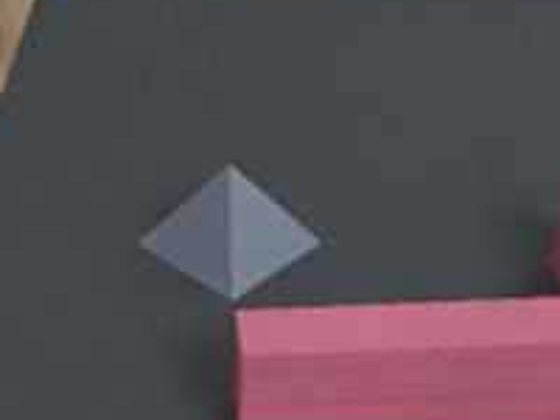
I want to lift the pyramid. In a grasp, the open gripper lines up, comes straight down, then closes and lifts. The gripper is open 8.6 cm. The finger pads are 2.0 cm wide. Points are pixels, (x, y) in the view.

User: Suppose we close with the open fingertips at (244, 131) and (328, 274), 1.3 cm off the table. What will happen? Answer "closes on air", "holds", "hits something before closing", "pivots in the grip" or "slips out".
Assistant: slips out
